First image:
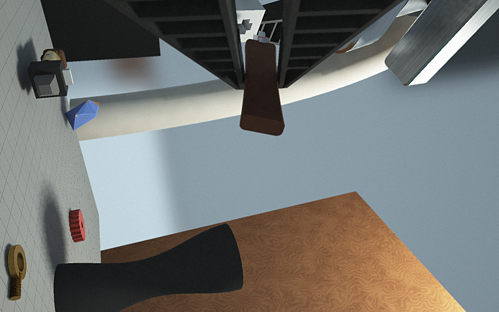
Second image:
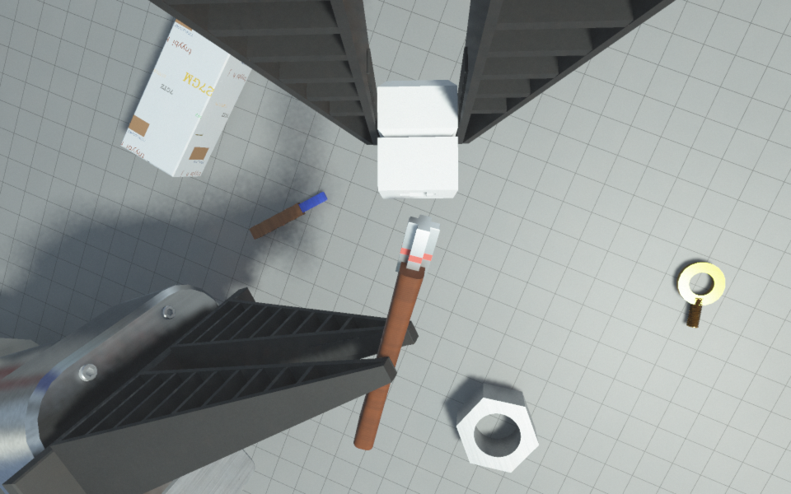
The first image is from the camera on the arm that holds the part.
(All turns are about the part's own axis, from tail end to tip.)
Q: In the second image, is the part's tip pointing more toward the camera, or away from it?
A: toward

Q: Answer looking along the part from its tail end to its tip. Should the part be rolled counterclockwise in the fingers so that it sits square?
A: yes

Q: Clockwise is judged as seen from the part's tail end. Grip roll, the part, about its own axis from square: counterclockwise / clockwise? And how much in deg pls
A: 15° clockwise
